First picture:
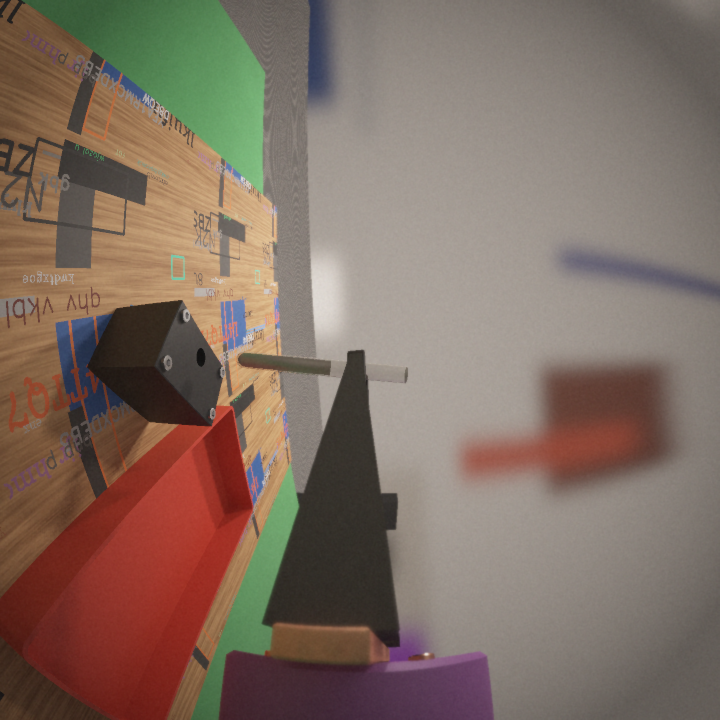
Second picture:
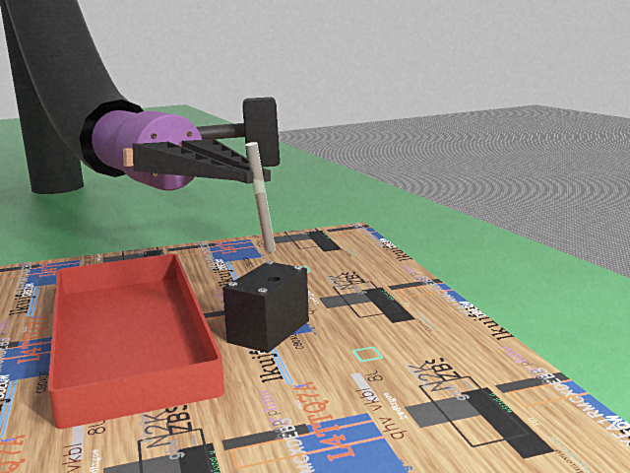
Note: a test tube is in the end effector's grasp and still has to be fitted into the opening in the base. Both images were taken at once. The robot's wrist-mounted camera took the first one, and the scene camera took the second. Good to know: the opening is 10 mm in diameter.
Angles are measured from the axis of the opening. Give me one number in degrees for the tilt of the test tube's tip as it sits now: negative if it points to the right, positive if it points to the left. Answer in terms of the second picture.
-6°
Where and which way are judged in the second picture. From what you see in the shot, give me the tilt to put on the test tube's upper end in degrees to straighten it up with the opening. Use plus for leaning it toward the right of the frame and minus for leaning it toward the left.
6°
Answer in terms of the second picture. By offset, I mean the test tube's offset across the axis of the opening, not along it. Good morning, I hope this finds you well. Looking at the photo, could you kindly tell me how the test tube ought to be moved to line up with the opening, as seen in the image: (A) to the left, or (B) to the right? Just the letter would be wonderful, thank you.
B
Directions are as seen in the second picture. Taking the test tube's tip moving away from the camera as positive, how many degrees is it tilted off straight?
4°
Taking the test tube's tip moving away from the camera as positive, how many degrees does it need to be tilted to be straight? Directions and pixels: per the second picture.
-4°
